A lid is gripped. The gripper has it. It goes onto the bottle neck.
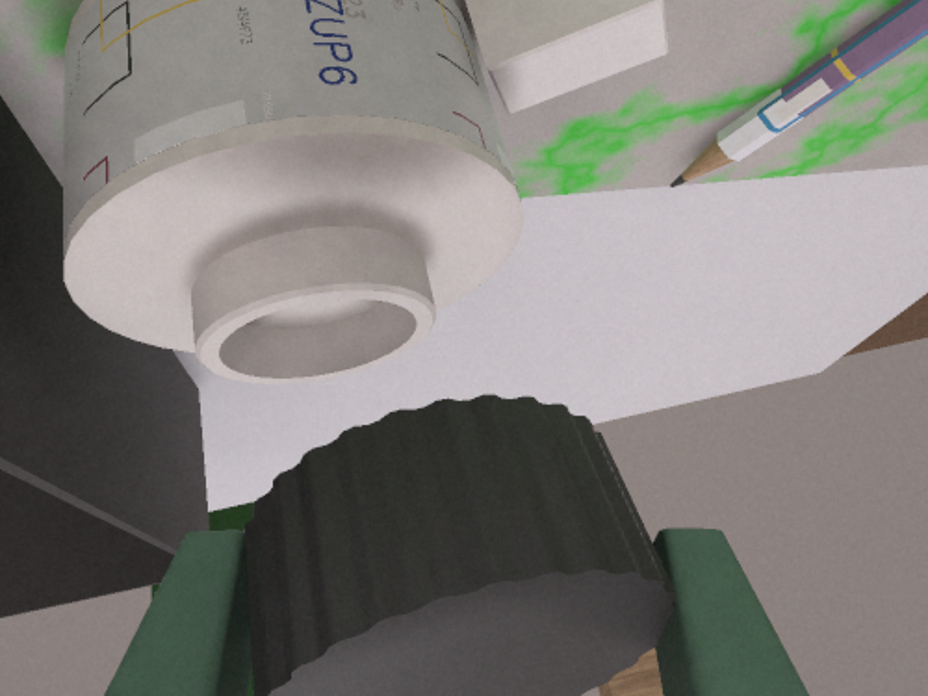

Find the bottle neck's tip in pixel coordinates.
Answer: [320, 342]
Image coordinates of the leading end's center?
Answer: [433, 510]
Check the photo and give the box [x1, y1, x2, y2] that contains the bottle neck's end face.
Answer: [200, 290, 432, 383]
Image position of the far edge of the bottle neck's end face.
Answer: [331, 378]
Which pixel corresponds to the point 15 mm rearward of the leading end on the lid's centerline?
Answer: [465, 634]
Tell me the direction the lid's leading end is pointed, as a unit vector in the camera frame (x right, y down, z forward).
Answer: [-0.24, -0.67, 0.71]
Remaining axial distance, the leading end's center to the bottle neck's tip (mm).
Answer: 33.7 mm
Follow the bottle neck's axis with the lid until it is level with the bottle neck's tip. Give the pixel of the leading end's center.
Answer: [384, 270]
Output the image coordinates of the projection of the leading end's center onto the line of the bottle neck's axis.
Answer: [352, 551]
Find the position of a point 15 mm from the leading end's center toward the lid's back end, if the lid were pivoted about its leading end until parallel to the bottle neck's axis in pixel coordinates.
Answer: [460, 643]
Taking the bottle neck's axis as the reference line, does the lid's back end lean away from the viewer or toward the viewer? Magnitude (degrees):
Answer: toward, 19°
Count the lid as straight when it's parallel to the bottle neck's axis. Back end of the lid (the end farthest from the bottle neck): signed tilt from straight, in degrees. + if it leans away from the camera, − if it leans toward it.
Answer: -19°
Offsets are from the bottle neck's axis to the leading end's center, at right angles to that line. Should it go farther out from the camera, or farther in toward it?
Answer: Farther out from the camera, 23.0 mm.
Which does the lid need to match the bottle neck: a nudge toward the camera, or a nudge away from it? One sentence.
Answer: It needs a nudge away from the camera.
